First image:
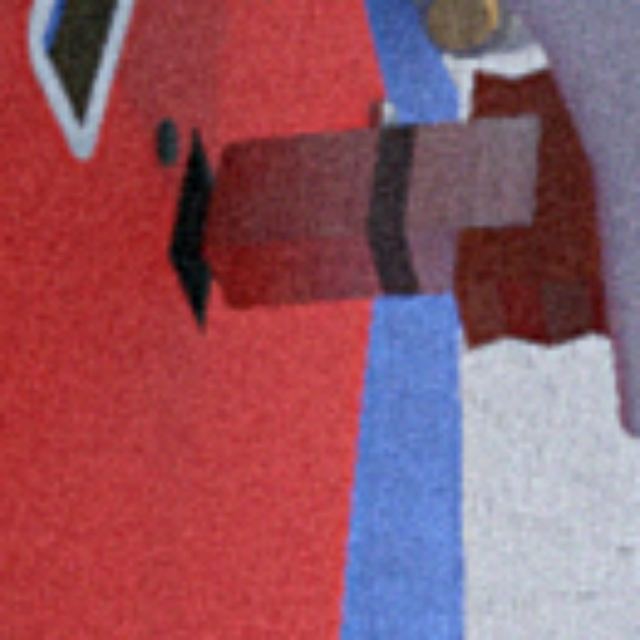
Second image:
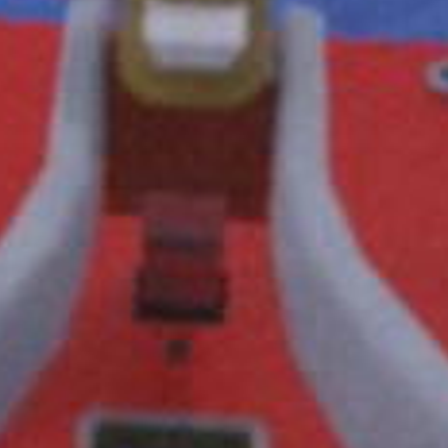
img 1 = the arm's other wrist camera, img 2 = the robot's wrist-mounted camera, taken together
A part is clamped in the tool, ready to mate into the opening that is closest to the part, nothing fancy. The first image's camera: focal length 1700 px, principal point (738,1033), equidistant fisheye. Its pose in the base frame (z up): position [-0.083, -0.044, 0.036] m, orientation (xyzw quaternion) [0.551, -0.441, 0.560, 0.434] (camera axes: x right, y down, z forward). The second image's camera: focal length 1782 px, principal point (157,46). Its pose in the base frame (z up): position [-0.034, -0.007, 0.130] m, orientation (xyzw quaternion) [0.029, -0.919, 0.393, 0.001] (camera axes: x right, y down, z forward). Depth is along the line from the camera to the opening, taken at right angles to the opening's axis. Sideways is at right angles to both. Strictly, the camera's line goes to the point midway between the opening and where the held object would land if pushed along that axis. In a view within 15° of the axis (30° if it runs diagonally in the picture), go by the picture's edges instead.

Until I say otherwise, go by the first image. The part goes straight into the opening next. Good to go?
Yes. It's lined up and straight, so slide it straight in.
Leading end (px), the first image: (223,226)
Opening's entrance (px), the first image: (198,229)
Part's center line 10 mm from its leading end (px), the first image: (452,206)
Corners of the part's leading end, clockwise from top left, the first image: (222,142), (245,204), (226,311), (200,249)
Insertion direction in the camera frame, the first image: [-1.00, 0.02, 0.00]
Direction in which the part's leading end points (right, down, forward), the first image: [-1.00, 0.02, 0.00]
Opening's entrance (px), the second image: (180,294)
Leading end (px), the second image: (181,285)
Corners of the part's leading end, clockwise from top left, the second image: (144,263), (219,267), (218,309), (141,304)
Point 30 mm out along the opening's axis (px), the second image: (194,29)
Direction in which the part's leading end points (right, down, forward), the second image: [-0.03, 0.72, 0.69]
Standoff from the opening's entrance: 1.2 mm
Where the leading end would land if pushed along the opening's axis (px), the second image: (180,294)
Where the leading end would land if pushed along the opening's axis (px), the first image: (198,229)
